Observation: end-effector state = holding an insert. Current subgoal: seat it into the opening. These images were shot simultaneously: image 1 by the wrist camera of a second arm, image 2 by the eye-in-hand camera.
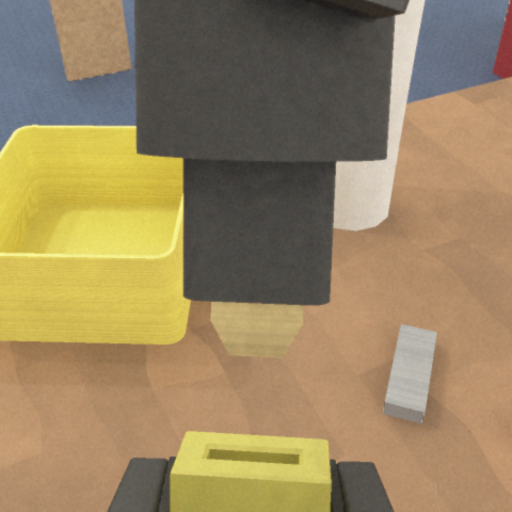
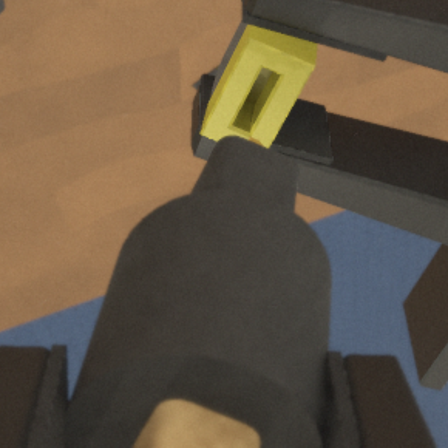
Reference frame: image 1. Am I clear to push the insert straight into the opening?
Yes. It's lined up and straight, so slide it straight in.

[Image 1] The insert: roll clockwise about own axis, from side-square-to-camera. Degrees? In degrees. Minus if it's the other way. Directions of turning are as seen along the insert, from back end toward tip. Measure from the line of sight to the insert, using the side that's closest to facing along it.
4
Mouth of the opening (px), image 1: [253, 453]
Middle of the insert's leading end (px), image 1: [256, 354]
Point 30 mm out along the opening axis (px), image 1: [259, 258]
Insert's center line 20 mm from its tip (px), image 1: [259, 218]
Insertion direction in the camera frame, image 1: [-0.03, 0.98, 0.18]
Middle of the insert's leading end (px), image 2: [245, 155]
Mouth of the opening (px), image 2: [255, 102]
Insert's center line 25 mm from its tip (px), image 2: [224, 265]
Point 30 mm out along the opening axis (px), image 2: [233, 214]
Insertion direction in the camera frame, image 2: [0.16, -0.51, 0.85]
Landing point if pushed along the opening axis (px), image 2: [255, 102]
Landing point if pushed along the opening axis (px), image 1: [253, 453]

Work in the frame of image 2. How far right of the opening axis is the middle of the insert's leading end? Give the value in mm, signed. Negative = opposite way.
0.0
